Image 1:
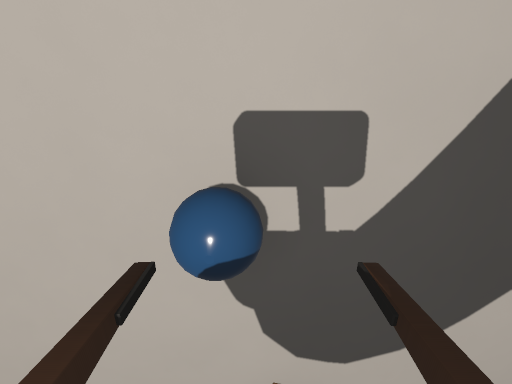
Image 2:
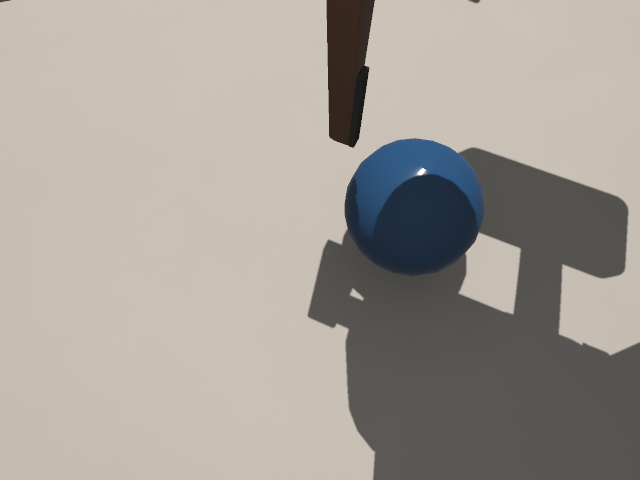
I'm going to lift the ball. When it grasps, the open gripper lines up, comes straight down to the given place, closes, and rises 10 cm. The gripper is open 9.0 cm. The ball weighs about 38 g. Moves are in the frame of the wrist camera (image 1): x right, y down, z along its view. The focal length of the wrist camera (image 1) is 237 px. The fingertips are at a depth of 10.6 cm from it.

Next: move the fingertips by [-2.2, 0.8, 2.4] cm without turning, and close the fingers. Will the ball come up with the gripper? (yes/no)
no

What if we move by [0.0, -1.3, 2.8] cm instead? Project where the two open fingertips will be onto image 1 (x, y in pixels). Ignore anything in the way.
[176, 226] and [335, 226]

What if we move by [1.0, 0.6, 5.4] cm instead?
[204, 249] and [337, 249]

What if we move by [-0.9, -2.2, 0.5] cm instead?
[141, 216] and [332, 216]

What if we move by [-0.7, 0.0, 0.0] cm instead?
[140, 266] and [341, 266]

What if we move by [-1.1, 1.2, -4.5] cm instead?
[41, 366] and [387, 367]

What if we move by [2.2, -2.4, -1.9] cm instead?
[193, 216] and [438, 216]
